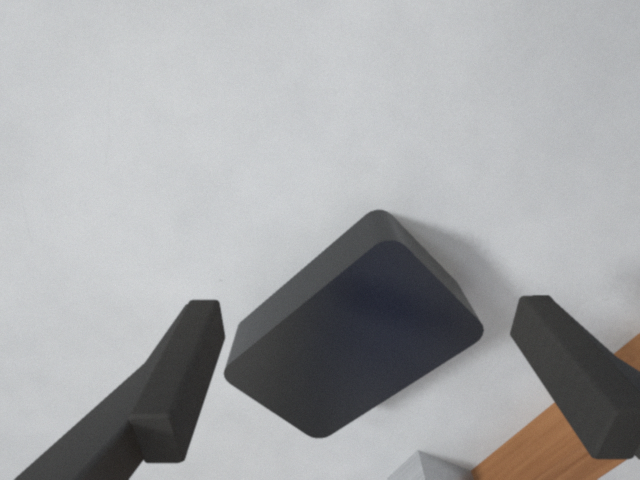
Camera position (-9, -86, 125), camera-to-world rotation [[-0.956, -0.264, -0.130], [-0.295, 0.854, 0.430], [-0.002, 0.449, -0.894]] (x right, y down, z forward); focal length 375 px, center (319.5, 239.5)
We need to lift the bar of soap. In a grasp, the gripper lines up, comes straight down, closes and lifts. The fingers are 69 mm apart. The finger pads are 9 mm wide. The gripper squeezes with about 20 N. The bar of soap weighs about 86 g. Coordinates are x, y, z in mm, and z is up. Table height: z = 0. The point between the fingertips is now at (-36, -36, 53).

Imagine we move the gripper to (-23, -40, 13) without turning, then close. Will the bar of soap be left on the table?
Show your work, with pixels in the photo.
Open fingertips: (212, 219) and (424, 216)
Their height above the table: 13 mm
Way in: clear.
The fingers overlap it by 12 mm from their tips.
They only catch its edge, so the first finger pushes it aside.
Answer: Yes.
